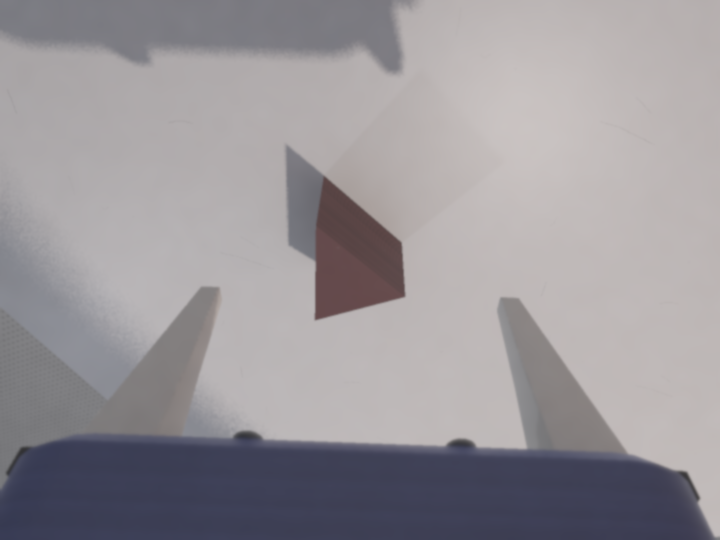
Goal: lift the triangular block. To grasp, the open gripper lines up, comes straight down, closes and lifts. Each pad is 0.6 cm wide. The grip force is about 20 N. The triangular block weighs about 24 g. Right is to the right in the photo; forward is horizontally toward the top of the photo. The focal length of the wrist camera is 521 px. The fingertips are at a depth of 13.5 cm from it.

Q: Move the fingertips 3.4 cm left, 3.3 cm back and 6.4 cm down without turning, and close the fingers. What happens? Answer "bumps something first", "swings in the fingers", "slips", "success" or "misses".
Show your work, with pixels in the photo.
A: Open fingertips: (186, 246) and (367, 253)
Their height above the table: 1.7 cm
Way in: a finger hits the triangular block at (366, 287).
Answer: bumps something first
